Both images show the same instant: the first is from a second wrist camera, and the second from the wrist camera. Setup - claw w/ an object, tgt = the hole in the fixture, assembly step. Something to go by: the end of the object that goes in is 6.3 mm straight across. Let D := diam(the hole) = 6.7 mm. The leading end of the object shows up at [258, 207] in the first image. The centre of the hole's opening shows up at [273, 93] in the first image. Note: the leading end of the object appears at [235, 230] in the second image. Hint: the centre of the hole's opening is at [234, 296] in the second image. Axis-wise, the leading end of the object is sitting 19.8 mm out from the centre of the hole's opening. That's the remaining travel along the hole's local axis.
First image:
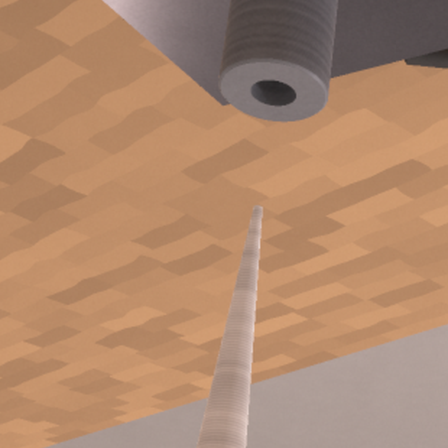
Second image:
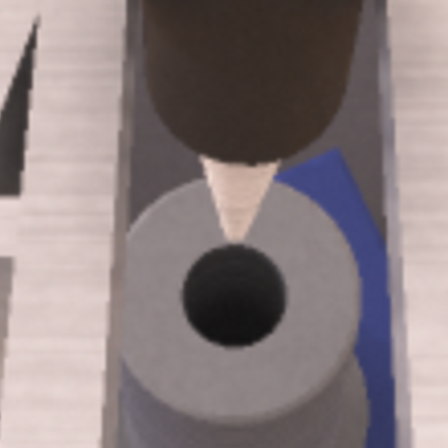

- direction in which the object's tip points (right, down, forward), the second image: [-0.02, 0.27, 0.96]

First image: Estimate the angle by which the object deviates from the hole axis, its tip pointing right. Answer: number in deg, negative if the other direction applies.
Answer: 1

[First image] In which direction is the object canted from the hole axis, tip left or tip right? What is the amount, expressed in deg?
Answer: 1 deg right

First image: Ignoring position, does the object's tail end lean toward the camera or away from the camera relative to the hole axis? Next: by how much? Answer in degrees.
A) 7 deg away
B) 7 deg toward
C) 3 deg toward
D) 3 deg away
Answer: C

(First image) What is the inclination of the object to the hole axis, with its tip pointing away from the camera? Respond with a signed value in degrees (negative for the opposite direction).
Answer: 3
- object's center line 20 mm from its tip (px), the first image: [238, 335]

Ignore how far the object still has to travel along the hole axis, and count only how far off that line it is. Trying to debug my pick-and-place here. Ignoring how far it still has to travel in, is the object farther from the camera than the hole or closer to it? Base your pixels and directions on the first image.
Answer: Closer

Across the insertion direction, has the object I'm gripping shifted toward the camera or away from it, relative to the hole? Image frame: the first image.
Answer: It has shifted toward the camera.
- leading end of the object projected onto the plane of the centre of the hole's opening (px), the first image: [272, 90]
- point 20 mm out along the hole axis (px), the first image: [258, 211]
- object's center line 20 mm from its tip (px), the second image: [240, 154]
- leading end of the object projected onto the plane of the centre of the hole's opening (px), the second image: [234, 306]
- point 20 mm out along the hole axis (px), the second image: [235, 218]
